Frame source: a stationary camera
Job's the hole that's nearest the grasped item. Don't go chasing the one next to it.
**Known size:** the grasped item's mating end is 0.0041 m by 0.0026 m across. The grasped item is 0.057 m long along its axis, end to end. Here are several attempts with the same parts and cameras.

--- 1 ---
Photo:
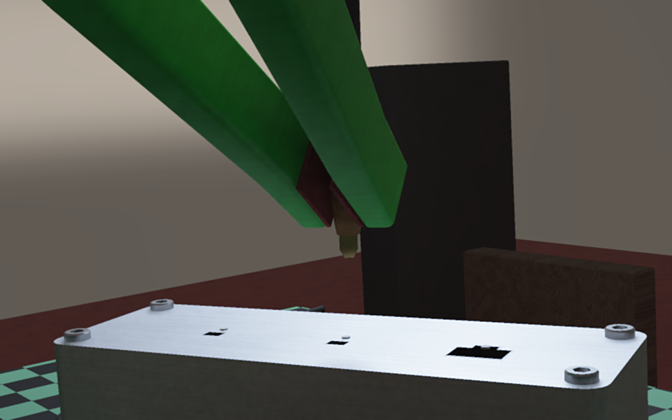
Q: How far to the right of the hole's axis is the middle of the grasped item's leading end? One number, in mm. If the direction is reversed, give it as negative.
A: +3.8

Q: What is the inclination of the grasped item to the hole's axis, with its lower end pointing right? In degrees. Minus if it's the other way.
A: -1

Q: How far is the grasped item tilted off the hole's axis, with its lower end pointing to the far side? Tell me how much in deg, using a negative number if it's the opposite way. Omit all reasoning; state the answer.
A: +1

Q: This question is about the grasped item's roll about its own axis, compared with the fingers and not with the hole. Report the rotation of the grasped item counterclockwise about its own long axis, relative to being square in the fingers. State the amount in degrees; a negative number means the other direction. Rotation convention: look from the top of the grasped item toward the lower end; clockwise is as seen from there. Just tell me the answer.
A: +27

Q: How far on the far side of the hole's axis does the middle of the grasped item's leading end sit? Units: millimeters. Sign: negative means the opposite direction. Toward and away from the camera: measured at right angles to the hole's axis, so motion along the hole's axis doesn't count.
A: +0.3

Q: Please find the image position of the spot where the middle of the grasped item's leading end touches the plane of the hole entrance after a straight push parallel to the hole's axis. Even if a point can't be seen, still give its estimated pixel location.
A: (354, 341)

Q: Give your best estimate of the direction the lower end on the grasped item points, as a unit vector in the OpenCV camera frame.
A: [0.04, 0.99, 0.14]

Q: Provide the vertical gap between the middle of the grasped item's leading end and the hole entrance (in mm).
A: 19.3 mm

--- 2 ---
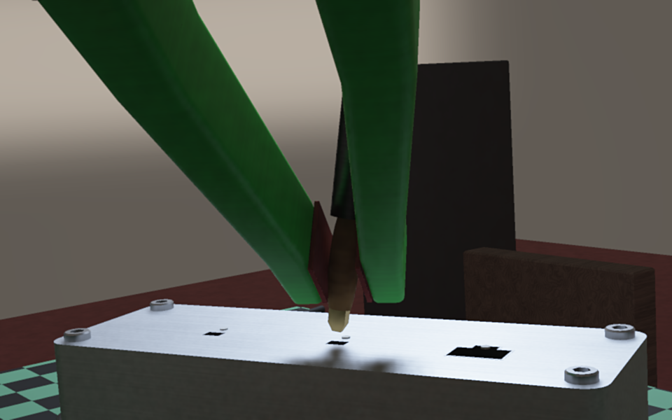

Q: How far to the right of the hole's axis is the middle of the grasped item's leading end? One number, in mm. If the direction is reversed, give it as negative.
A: +0.1

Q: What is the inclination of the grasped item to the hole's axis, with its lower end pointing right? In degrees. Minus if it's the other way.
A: -9

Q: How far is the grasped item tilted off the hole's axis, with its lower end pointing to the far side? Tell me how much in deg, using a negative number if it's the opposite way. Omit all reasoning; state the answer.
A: +1

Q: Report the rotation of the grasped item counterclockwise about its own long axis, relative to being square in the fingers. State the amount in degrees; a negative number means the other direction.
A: -12

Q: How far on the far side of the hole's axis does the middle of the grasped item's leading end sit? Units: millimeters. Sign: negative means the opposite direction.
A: -1.1

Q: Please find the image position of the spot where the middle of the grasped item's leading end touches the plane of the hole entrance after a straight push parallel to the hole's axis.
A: (338, 344)

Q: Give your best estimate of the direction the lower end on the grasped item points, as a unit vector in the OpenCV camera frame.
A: [-0.10, 0.99, 0.13]

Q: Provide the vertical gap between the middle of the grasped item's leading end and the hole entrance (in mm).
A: 2.9 mm

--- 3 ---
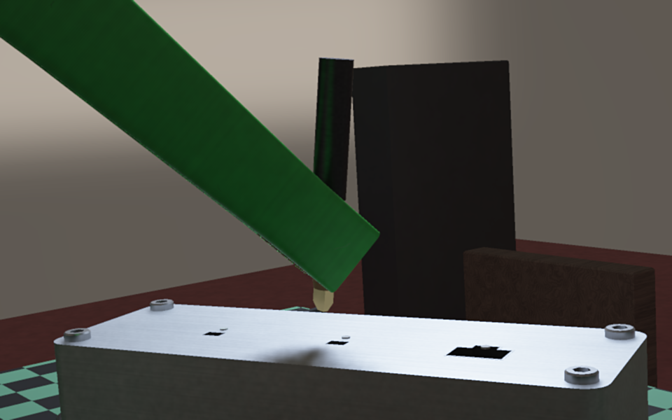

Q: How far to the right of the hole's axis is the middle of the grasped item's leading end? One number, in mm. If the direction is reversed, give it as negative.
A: -2.9

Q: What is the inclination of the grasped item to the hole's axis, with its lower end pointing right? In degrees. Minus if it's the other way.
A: -6

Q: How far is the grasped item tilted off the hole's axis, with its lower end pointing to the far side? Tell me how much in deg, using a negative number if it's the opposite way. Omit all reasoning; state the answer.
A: +3

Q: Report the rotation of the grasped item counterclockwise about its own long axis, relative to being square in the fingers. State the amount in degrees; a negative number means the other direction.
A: +20

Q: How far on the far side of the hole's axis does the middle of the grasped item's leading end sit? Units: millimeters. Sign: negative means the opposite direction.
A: +3.7

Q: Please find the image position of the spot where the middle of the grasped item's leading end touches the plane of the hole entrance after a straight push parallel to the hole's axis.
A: (324, 339)

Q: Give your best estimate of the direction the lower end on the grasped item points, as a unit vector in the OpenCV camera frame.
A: [-0.06, 0.98, 0.17]

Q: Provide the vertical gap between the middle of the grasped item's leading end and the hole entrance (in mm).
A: 6.8 mm

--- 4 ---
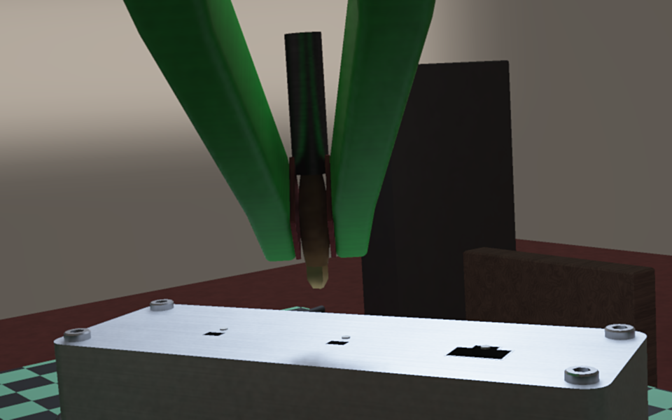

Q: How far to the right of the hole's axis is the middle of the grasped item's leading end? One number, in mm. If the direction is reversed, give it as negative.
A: -3.5

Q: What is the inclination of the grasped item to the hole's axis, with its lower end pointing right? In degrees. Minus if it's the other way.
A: 0

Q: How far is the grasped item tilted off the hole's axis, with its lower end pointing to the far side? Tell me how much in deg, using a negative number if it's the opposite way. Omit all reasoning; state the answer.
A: 0

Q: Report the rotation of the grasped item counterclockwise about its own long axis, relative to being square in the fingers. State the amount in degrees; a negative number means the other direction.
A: -27

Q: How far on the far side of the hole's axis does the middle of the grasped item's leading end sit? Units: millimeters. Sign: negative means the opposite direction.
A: +2.3

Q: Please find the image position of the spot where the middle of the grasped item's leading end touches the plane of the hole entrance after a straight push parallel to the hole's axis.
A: (321, 341)

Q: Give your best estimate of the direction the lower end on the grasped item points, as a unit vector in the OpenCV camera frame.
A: [0.06, 0.99, 0.12]

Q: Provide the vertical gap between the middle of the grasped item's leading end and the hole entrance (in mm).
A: 12.4 mm

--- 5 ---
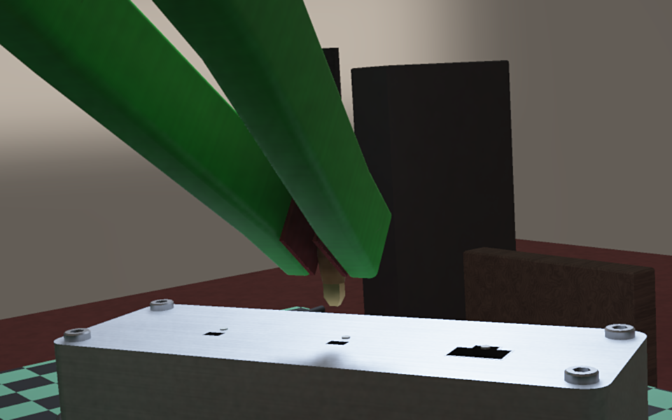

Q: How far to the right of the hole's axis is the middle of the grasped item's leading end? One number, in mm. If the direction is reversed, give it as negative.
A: 0.0

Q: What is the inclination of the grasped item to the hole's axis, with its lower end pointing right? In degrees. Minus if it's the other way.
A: 0

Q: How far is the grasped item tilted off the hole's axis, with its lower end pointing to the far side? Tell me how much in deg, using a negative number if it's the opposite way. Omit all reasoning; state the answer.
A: 0

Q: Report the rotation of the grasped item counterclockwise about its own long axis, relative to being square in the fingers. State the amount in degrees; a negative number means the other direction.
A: 0

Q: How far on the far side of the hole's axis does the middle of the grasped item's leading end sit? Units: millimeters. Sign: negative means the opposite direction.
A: 0.0

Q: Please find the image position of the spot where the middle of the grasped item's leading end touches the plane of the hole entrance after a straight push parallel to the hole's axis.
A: (337, 342)

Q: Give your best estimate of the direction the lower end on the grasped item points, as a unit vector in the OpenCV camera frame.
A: [0.06, 0.99, 0.12]

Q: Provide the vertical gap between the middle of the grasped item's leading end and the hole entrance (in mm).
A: 8.6 mm
